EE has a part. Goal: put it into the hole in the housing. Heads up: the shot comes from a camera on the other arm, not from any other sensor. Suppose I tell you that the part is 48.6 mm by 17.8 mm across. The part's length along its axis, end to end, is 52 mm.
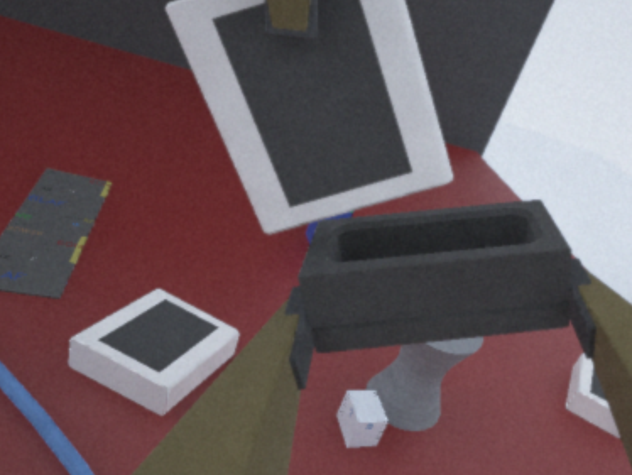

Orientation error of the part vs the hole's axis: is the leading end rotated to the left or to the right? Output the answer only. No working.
Right
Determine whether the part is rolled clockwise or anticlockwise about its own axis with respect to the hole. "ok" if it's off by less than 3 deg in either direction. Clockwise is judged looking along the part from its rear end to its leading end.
ok
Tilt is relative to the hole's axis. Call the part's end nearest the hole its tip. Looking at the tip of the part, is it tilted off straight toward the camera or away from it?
Toward
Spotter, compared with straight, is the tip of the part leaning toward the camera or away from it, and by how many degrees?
Toward the camera, 5°
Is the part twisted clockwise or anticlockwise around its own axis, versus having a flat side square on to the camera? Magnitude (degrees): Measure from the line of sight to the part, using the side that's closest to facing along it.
Clockwise, 9 deg
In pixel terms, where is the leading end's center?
[361, 200]
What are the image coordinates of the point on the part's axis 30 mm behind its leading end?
[318, 79]
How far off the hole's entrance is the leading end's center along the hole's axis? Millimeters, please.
10.6 mm
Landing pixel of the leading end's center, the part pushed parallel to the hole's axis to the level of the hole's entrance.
[367, 237]
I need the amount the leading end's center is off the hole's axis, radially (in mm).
17.5 mm
